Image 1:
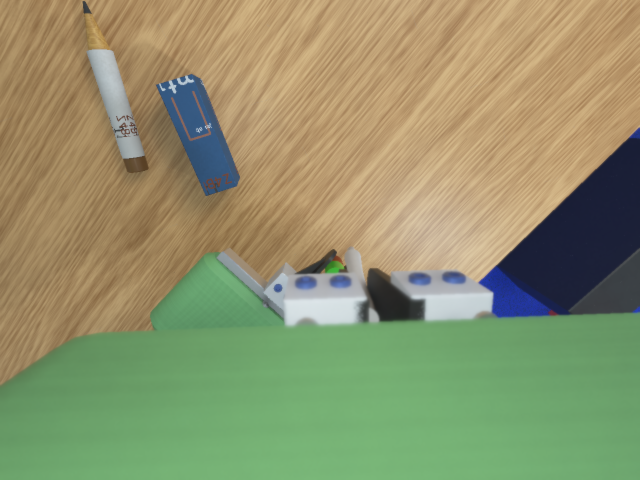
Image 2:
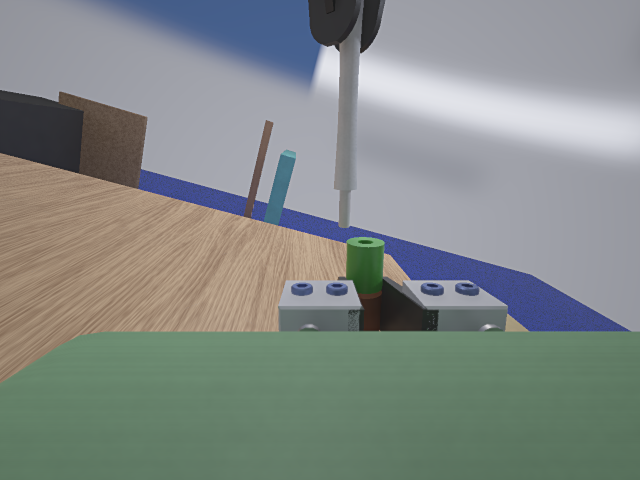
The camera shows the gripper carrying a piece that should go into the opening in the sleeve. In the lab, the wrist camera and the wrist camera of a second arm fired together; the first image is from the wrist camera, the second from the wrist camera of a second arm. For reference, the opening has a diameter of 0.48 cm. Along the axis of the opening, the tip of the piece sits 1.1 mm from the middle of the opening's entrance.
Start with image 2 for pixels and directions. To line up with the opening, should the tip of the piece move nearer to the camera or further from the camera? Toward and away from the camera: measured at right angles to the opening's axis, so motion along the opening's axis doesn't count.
nearer
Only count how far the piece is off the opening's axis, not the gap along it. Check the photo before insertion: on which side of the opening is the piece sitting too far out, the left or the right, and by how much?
The left, 7.5 mm
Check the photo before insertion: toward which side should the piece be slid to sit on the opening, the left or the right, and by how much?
The right, 7.5 mm
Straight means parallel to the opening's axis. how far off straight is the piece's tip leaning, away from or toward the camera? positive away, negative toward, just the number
+3.6°
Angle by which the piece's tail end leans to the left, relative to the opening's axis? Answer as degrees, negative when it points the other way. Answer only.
-0.6
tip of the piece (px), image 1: (351, 250)
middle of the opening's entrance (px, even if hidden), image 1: (335, 277)
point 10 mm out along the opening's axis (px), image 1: (336, 283)
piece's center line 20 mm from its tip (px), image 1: (353, 260)
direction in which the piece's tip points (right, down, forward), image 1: [0.06, -0.20, 0.98]
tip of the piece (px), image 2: (344, 226)
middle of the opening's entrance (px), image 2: (365, 241)
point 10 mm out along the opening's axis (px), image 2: (366, 210)
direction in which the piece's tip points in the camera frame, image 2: [0.00, 0.95, 0.30]
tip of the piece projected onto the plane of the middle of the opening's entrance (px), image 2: (344, 229)
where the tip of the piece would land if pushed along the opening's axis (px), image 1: (350, 249)
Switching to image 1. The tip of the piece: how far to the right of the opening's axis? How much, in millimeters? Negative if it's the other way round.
12.3
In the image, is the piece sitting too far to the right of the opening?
Yes
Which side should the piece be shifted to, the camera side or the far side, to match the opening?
The far side, 13.7 mm.
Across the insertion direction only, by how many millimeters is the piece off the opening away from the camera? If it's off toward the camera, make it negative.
-13.7 mm
